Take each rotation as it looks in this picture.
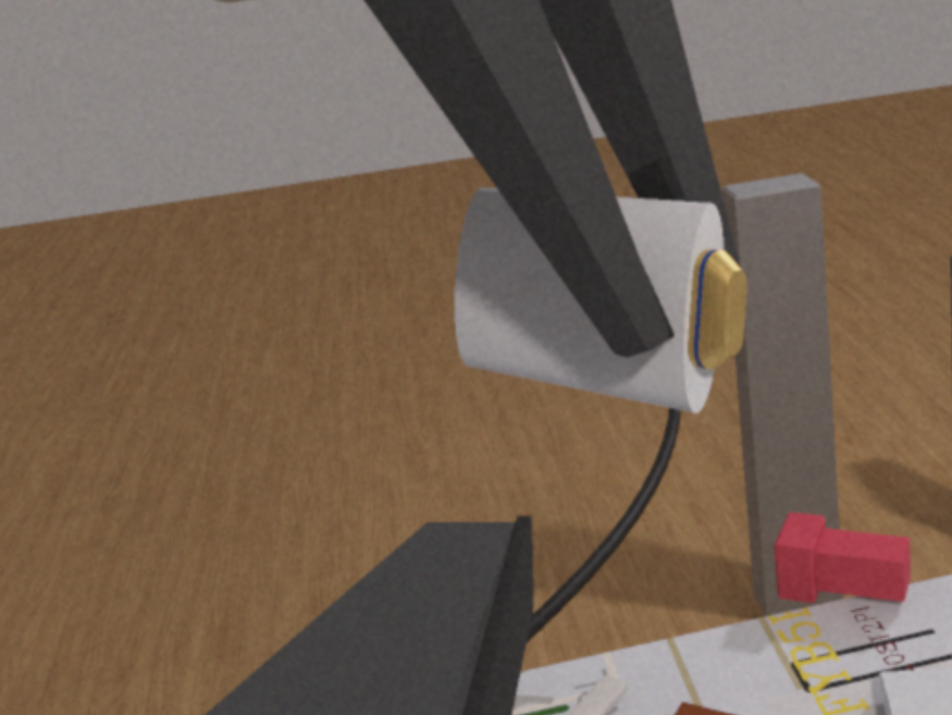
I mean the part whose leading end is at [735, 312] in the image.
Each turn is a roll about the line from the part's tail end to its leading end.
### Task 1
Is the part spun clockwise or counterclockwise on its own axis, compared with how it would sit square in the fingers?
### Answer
Clockwise
